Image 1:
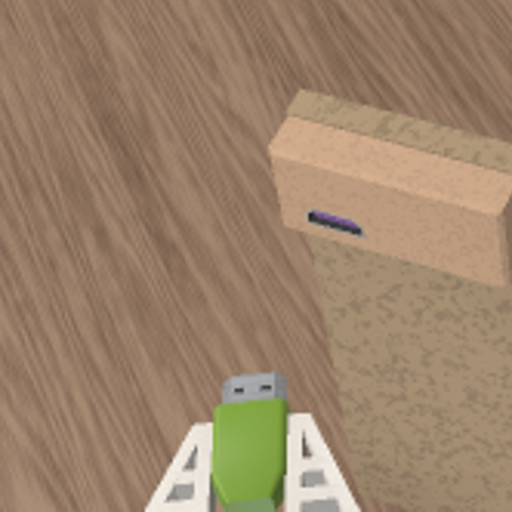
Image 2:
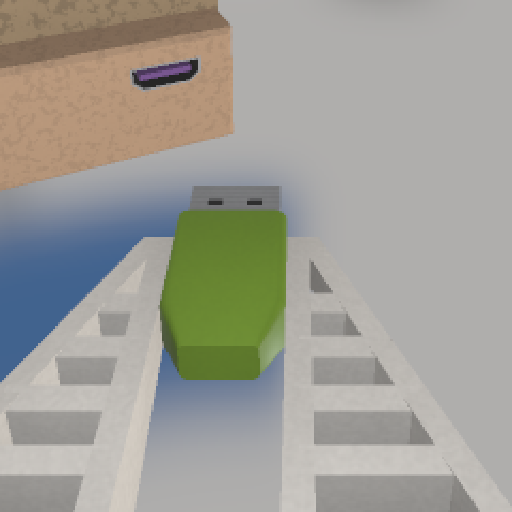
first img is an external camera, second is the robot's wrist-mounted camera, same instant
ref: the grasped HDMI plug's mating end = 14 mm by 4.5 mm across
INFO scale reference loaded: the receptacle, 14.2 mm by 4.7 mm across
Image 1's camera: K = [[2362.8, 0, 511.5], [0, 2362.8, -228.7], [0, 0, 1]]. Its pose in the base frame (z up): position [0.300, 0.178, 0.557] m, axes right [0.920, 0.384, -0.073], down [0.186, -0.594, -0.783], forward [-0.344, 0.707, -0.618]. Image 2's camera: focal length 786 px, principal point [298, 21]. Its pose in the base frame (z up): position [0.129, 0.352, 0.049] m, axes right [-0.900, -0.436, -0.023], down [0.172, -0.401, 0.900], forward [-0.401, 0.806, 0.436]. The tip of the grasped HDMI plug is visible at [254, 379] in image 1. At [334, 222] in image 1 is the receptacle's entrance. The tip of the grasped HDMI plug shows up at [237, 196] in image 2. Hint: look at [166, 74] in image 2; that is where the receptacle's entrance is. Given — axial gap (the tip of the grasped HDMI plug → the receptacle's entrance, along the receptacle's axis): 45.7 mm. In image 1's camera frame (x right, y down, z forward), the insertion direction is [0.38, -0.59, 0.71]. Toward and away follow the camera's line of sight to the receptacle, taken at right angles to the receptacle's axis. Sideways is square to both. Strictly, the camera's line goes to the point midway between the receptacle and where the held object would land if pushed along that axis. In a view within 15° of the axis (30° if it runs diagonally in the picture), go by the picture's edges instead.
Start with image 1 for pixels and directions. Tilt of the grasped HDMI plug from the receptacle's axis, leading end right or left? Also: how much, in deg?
Left, 23°
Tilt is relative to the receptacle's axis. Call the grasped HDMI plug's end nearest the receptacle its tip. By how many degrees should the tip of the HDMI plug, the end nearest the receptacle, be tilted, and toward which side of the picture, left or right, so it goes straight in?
23° to the right
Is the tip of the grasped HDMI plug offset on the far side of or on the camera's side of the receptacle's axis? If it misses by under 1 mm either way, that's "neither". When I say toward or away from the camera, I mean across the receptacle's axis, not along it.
neither
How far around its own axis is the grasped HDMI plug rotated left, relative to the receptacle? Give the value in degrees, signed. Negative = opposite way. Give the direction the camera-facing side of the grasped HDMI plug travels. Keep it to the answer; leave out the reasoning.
1
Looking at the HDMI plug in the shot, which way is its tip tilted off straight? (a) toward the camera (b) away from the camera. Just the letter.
b
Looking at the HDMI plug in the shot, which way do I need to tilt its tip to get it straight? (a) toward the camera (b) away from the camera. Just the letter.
a
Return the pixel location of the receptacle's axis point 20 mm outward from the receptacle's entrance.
[296, 285]
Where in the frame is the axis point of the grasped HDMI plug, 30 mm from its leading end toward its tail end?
[250, 495]
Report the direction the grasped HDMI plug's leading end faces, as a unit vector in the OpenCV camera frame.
[-0.06, -0.63, 0.78]
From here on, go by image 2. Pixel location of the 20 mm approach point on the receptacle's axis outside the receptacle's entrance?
[197, 122]
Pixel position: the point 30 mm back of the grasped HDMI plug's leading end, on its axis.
[221, 343]
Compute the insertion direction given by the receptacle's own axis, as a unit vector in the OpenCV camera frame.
[-0.44, -0.40, 0.81]
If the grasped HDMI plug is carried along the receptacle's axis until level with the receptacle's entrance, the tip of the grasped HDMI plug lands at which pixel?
[156, 69]
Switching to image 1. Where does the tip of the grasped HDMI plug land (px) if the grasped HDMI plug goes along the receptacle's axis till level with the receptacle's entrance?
[343, 229]
